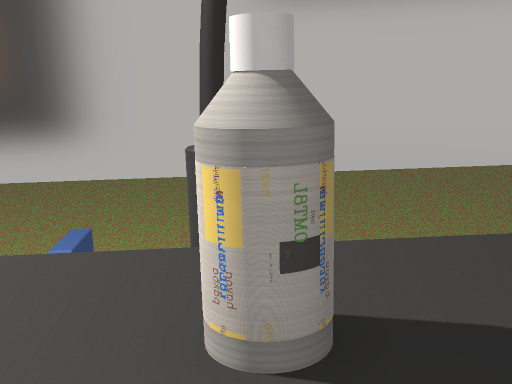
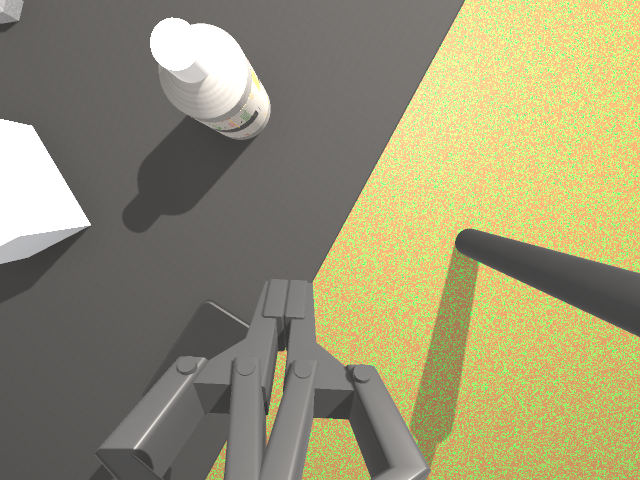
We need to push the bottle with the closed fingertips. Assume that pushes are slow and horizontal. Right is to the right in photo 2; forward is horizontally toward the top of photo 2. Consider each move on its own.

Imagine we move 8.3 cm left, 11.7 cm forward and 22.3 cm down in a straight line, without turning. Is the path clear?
No

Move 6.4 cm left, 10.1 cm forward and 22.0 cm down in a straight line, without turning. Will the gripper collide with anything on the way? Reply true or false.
true

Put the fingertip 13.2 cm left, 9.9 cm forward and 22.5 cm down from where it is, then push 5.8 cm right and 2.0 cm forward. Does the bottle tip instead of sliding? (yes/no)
no
